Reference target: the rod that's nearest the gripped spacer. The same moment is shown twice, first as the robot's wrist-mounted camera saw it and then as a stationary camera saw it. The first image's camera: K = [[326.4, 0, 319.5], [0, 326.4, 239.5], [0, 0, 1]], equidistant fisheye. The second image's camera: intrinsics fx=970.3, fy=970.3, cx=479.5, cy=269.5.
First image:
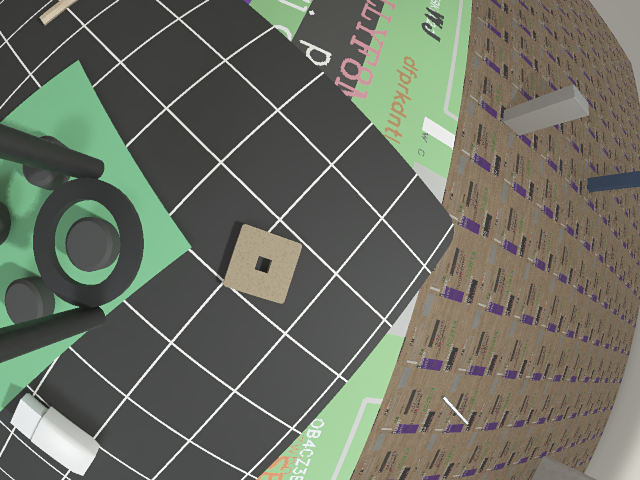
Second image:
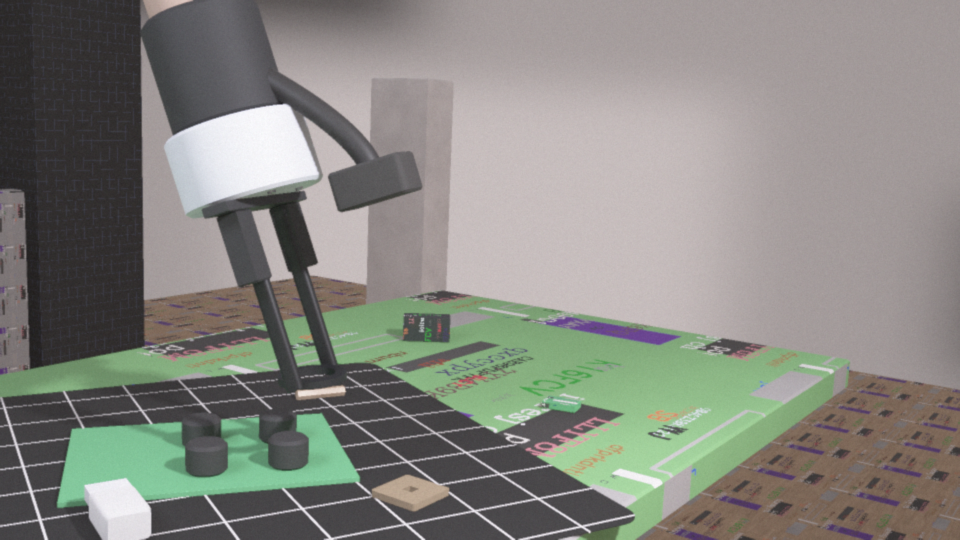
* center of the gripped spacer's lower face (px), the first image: [88, 242]
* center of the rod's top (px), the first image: [86, 244]
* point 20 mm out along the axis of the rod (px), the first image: [69, 244]
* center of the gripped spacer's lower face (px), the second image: [312, 380]
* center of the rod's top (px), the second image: [288, 436]
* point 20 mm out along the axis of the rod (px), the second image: [289, 404]
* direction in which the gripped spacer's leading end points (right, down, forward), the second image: [0.03, 0.99, 0.16]
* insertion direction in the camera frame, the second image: [-0.04, 0.99, 0.15]
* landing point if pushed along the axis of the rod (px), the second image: [311, 439]
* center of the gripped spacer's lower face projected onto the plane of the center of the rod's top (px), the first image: [117, 242]
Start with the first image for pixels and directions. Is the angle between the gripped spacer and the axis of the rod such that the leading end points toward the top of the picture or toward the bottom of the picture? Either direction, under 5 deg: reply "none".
none
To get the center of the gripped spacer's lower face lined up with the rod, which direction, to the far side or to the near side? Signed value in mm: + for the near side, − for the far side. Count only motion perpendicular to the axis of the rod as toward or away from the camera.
-15
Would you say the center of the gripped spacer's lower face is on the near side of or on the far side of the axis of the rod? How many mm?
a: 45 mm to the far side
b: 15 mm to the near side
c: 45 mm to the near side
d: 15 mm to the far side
b
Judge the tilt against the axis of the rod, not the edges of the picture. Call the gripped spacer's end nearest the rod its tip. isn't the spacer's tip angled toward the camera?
yes
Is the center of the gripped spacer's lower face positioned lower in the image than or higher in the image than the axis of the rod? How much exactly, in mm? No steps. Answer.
1 mm higher
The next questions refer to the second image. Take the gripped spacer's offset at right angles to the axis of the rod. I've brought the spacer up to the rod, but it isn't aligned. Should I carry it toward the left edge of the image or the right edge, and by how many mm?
The left edge, 14 mm
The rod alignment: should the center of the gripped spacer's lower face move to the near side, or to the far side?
far side
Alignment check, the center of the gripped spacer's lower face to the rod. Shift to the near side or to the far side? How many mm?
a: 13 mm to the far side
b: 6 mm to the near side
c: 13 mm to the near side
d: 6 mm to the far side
d
